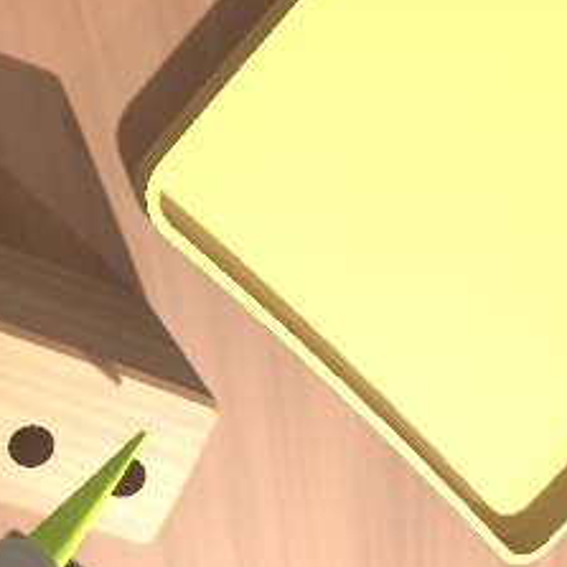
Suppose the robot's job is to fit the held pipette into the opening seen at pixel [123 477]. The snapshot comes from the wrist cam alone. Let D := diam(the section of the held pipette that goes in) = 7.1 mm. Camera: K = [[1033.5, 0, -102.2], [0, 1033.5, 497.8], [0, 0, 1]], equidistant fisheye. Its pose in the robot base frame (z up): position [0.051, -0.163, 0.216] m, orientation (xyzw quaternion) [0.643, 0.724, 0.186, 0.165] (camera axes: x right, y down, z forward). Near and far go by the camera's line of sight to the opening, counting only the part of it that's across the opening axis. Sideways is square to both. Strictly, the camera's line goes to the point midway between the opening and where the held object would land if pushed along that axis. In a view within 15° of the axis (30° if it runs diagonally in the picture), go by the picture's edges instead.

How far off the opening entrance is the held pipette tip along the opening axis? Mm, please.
7.3 mm
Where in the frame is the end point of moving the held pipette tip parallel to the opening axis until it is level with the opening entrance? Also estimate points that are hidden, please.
(133, 416)
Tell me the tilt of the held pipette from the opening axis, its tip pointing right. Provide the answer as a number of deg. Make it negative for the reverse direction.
26
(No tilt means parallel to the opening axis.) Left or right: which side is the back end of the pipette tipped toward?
Left
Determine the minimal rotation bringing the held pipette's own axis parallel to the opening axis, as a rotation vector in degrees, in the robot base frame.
[-30, -3, 0]
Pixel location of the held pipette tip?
(142, 434)
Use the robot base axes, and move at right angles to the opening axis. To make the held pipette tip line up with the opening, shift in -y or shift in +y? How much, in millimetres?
+y, 0.8 mm
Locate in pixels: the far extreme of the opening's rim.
(131, 495)
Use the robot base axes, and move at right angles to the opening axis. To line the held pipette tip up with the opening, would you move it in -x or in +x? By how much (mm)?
+x, 11.7 mm
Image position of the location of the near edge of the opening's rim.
(115, 459)
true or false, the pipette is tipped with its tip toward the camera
false
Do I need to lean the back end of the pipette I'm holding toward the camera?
No.
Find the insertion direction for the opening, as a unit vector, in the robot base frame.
[0.00, 0.00, -1.00]
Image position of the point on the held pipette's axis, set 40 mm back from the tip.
(51, 544)
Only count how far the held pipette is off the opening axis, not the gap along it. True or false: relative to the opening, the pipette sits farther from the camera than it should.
False
